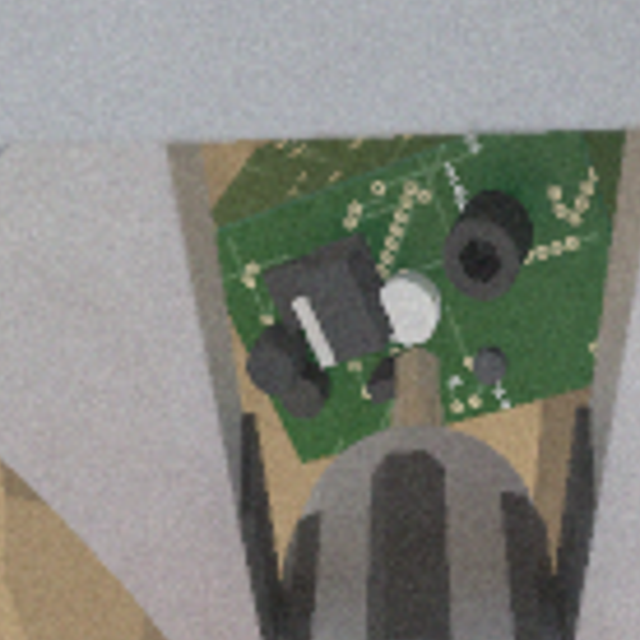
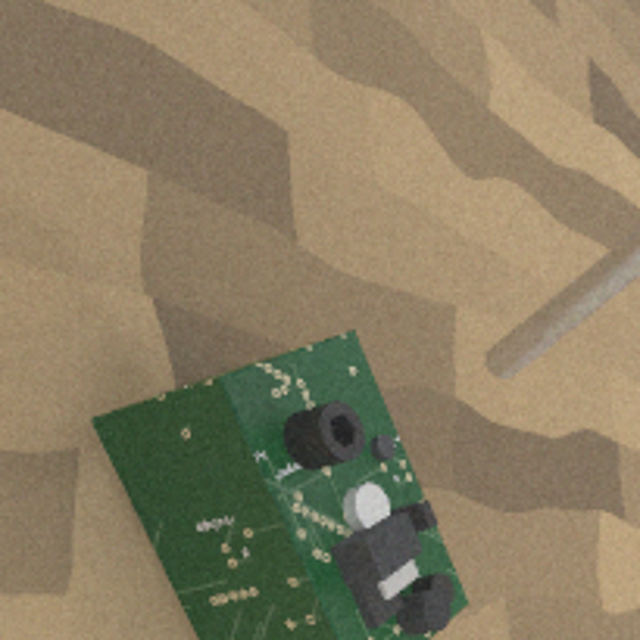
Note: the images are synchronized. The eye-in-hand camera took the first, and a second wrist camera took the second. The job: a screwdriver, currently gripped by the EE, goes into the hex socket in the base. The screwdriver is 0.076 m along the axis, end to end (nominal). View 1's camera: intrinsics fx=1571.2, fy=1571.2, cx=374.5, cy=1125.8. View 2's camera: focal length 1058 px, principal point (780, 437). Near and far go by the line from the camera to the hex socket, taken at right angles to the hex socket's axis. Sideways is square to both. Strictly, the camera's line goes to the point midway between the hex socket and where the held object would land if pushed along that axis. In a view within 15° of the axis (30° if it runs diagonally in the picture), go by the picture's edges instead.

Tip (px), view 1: (417, 368)
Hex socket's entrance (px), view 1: (480, 260)
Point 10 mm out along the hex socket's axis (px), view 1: (455, 307)
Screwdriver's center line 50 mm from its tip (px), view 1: (420, 628)
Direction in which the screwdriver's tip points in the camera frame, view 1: [0.01, -0.73, 0.68]
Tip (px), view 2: (495, 367)
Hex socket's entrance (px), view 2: (343, 430)
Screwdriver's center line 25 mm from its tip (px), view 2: (631, 258)
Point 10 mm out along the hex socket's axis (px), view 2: (400, 414)
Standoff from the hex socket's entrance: 29.0 mm
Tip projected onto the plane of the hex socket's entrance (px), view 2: (321, 418)
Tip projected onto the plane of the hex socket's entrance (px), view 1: (493, 224)
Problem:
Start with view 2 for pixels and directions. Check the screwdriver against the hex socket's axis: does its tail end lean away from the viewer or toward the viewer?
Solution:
Toward
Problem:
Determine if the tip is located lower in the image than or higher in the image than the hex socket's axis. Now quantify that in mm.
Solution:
Higher, 2.6 mm
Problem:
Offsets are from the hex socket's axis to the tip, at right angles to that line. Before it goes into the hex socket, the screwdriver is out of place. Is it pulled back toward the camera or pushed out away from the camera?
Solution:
Pulled back
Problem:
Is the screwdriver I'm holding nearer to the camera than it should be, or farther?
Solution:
It's nearer than it should be.
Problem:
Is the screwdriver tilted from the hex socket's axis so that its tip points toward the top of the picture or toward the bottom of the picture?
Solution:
Down
